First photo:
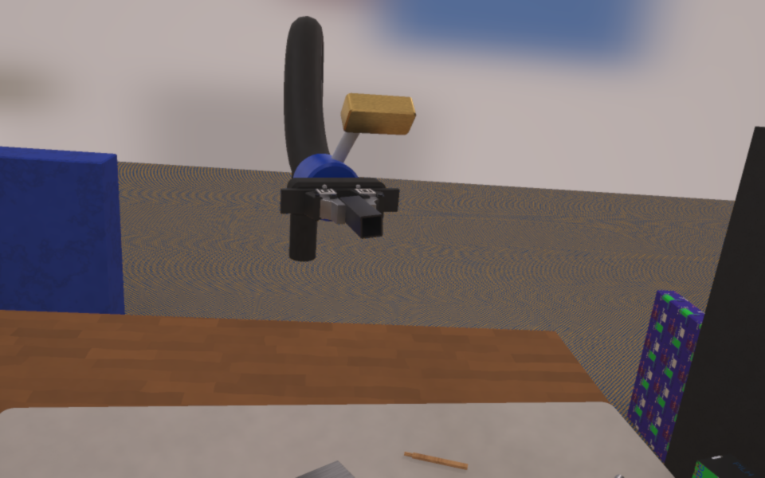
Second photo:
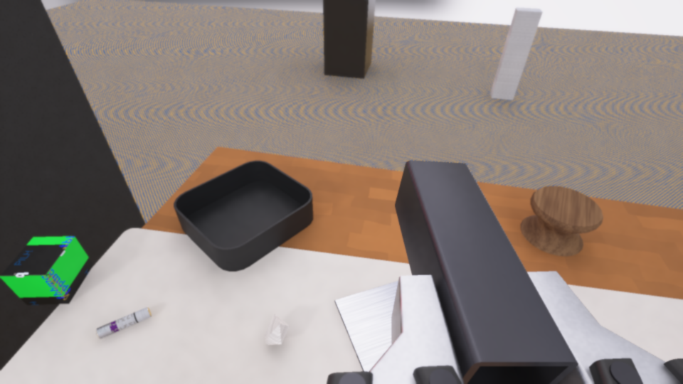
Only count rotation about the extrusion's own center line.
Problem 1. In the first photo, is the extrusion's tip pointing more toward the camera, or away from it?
Toward
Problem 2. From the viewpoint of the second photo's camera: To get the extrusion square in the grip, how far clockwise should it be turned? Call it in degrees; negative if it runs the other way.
-5
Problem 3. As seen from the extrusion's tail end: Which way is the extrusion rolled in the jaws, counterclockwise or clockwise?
Clockwise
